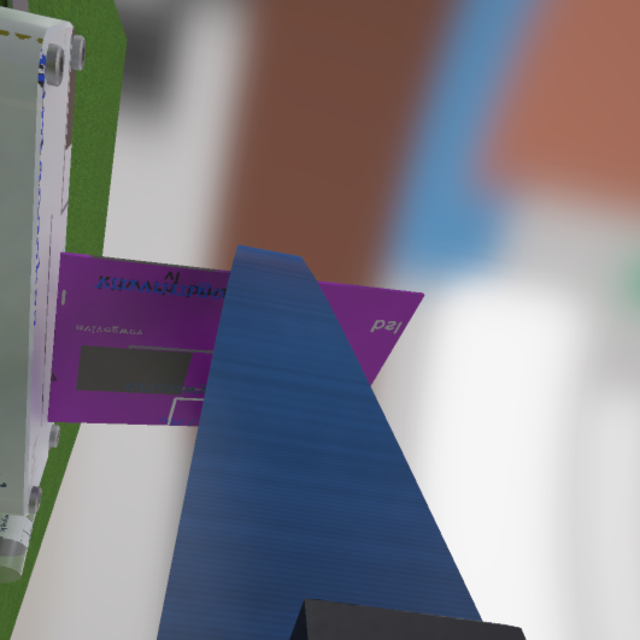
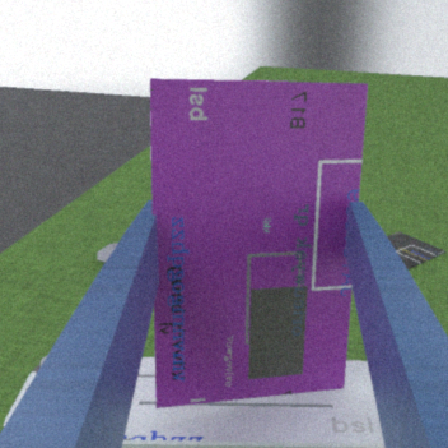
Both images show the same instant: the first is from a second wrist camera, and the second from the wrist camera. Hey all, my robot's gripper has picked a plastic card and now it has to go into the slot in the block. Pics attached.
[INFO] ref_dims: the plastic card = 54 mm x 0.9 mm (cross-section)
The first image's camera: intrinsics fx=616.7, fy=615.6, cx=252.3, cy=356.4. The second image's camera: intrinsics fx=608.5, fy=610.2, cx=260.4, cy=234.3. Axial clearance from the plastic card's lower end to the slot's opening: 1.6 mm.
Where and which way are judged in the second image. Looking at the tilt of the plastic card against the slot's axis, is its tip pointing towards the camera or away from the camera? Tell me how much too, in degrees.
9° towards

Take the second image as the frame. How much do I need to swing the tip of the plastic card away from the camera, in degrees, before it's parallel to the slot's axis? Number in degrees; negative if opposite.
9

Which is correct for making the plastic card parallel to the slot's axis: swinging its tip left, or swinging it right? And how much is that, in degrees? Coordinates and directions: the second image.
1° right

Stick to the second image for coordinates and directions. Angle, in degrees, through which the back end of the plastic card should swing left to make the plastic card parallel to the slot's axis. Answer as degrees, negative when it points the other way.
1

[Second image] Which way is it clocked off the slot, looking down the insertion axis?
Counterclockwise

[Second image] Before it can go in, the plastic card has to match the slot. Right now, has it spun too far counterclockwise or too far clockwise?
counterclockwise

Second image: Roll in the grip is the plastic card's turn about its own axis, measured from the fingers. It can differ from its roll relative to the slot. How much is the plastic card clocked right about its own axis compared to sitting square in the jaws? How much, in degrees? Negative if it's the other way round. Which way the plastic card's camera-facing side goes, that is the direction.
14

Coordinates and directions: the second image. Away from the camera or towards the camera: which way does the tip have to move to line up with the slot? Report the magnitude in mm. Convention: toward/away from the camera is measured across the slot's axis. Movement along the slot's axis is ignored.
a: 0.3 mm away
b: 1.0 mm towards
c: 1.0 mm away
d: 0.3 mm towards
b
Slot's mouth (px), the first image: (46,330)
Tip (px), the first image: (53,347)
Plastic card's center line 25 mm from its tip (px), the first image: (160,354)
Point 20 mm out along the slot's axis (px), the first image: (135,342)
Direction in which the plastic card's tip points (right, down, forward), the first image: [-0.95, -0.06, -0.32]
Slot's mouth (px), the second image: (236,404)
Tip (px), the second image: (253,397)
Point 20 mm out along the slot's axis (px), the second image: (236,345)
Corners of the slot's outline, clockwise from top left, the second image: (143,401), (329,404), (329,407), (142,404)
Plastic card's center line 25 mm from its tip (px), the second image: (255,315)
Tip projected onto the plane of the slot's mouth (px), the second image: (253,402)
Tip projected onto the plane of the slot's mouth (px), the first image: (46,346)
